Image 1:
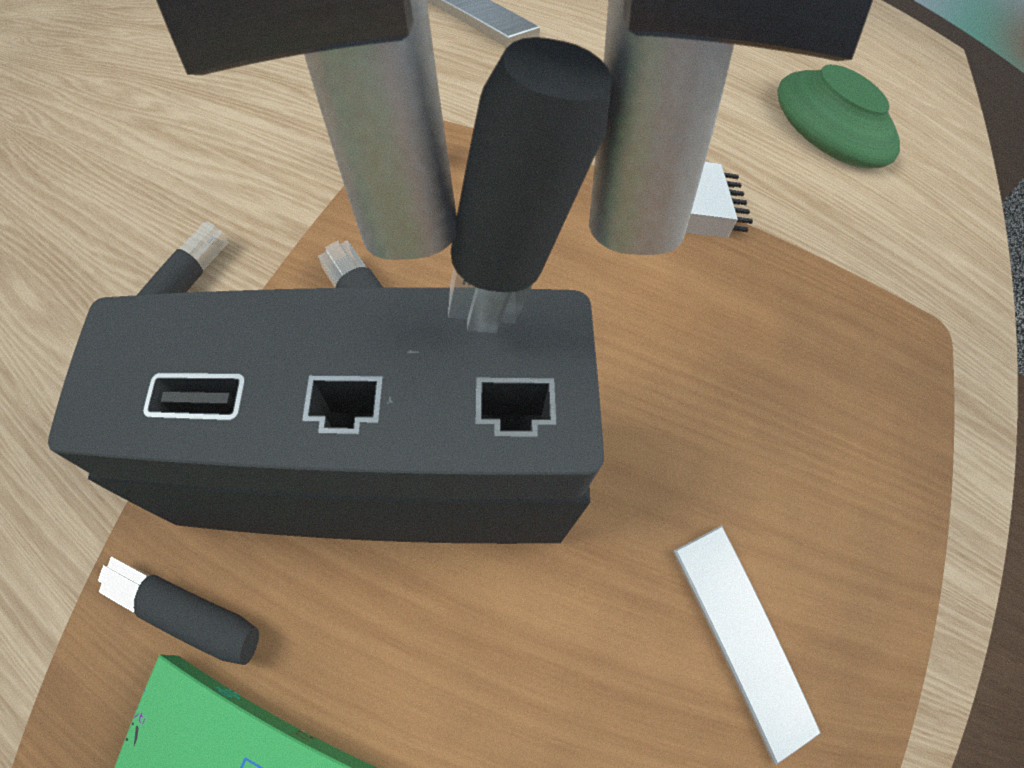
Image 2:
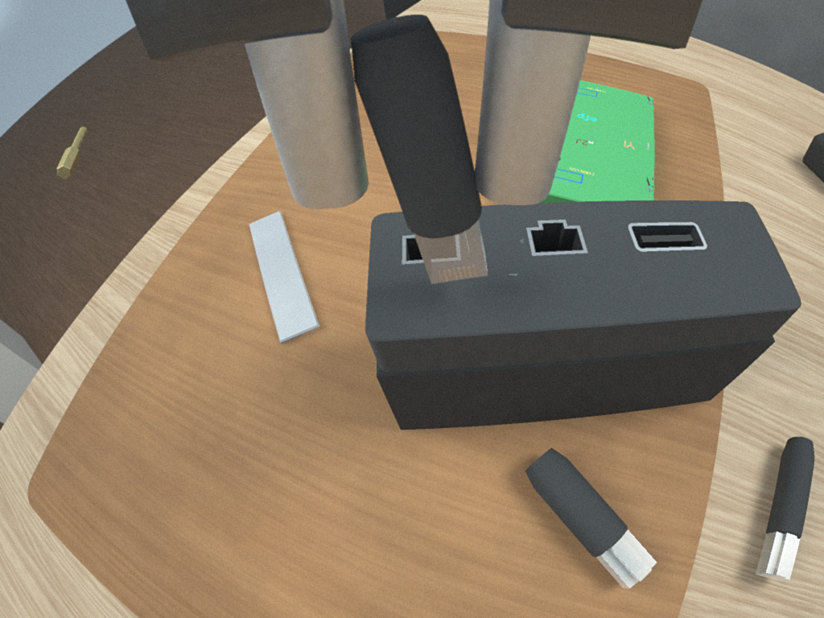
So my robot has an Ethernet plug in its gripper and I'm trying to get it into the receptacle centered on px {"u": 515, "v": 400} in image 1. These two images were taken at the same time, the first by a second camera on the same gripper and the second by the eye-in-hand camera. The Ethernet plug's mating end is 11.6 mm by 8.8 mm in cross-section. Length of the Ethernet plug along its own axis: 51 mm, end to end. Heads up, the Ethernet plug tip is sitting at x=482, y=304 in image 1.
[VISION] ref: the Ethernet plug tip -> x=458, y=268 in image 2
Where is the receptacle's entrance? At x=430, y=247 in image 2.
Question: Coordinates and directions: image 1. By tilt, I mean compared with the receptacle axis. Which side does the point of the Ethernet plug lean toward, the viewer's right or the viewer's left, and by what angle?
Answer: The viewer's left, 8.5°

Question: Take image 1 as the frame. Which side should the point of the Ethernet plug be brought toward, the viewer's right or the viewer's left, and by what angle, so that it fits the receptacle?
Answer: The viewer's right, 8.5°

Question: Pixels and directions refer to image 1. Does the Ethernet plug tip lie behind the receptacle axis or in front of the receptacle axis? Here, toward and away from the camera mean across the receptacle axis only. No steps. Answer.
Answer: behind

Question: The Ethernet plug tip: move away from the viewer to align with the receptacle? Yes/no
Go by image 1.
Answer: no

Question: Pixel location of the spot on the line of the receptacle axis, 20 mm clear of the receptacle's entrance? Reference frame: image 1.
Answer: x=523, y=343

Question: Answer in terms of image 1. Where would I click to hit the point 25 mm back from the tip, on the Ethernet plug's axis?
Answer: x=509, y=217

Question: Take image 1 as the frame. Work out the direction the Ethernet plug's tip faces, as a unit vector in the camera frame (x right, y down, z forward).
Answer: [-0.19, 0.35, 0.92]

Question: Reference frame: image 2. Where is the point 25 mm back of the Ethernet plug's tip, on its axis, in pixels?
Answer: x=432, y=171

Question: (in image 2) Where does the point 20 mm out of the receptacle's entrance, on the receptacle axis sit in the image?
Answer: x=423, y=187

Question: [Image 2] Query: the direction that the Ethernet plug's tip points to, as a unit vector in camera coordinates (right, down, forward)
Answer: [0.25, 0.59, 0.77]

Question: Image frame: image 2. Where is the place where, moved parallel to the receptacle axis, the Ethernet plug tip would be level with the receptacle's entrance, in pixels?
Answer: x=459, y=293

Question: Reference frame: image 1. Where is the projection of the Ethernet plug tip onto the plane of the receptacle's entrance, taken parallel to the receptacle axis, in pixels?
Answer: x=482, y=332
